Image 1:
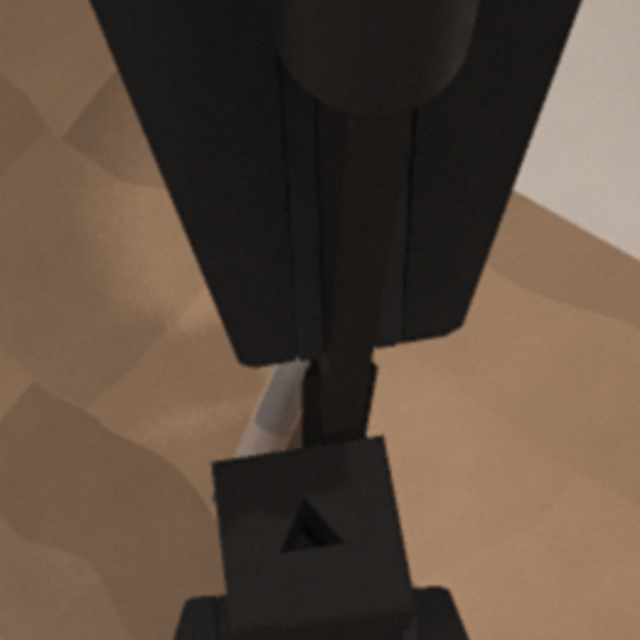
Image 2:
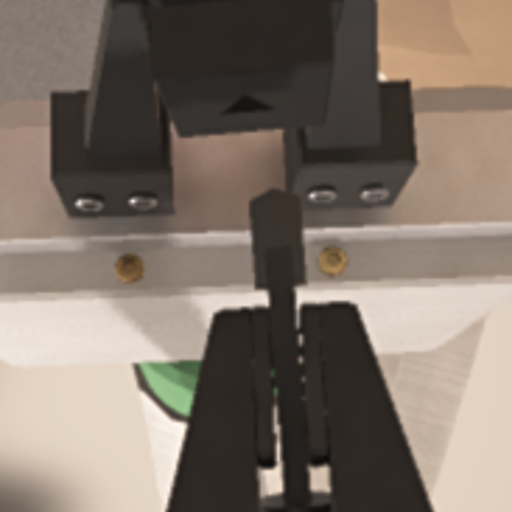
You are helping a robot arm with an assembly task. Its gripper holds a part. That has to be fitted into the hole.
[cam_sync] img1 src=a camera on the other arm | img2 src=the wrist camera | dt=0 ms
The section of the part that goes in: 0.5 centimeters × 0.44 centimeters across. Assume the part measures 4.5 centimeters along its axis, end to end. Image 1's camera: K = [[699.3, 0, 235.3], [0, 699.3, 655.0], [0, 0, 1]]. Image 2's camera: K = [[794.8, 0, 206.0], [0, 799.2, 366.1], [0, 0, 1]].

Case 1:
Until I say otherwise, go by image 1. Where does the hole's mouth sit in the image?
(309, 530)
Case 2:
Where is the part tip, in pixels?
(330, 428)
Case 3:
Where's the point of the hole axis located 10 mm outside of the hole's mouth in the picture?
(309, 477)
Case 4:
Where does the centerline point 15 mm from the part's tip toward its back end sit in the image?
(343, 280)
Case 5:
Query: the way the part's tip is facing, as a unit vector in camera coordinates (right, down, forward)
[0.08, 0.25, 0.96]
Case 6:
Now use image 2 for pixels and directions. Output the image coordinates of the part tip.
(274, 194)
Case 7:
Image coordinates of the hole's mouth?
(247, 106)
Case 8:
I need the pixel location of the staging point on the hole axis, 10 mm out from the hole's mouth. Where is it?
(252, 205)
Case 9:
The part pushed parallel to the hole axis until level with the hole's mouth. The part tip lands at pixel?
(268, 90)
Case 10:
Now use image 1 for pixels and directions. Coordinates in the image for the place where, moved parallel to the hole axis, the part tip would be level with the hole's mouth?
(327, 488)
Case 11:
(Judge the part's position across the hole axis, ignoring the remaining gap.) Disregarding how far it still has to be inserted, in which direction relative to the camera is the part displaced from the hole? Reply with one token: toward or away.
away
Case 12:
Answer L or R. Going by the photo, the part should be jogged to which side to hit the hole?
L
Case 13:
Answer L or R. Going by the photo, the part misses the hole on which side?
R
